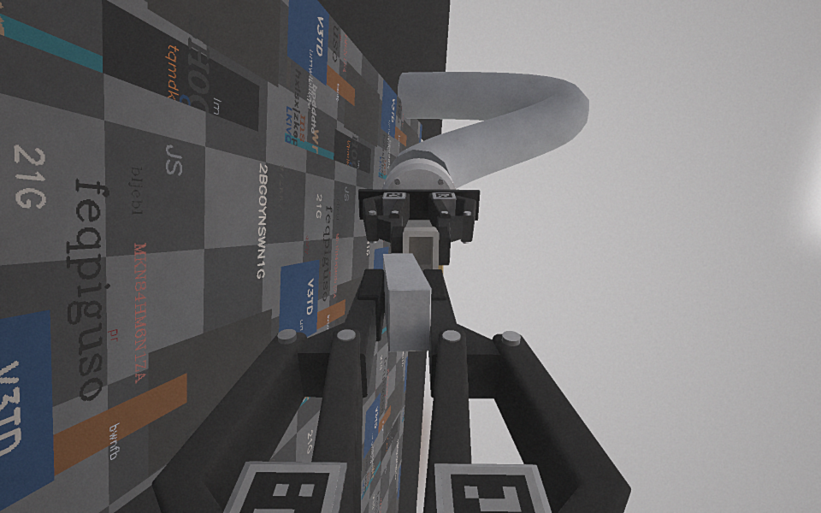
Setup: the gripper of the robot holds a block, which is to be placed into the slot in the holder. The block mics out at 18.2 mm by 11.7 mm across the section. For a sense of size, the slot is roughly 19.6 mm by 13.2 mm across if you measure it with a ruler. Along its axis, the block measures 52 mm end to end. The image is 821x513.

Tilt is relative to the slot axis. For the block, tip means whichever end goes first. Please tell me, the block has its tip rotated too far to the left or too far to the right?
Too far to the left.
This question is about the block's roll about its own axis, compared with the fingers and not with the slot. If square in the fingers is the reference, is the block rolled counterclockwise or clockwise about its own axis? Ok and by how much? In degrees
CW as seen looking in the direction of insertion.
0 degrees
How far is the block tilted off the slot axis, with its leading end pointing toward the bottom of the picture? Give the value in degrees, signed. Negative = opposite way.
-2
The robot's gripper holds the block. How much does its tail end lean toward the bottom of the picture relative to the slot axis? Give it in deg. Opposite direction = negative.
2
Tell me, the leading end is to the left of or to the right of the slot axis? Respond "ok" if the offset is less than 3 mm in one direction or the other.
left
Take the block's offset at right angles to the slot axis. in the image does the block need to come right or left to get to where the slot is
right
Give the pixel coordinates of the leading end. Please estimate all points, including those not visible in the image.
[397, 275]
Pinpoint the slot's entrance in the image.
[420, 254]
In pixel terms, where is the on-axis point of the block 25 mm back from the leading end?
[402, 292]
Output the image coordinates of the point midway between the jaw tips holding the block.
[403, 289]
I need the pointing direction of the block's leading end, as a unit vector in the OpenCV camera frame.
[-0.09, -0.19, 0.98]
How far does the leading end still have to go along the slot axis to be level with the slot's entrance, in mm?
Hard to tell from nearly end-on: about 51 to 74 mm. A look from the side would settle it.
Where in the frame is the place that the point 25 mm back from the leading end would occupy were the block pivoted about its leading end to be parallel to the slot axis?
[394, 290]
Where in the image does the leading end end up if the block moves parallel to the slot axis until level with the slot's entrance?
[402, 253]
